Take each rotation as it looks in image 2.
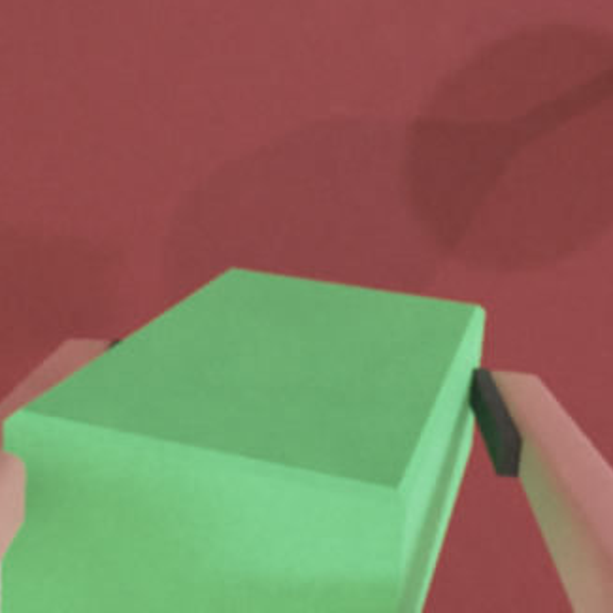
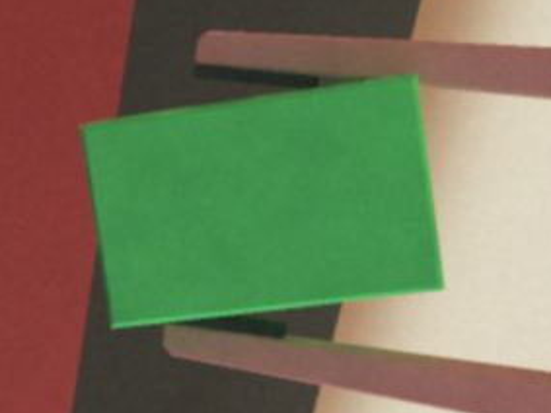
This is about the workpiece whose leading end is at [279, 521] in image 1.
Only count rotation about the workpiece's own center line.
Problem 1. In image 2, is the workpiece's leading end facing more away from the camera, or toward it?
toward
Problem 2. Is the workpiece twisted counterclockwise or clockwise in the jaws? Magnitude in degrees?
counterclockwise, 15 deg
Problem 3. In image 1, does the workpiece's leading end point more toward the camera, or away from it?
away
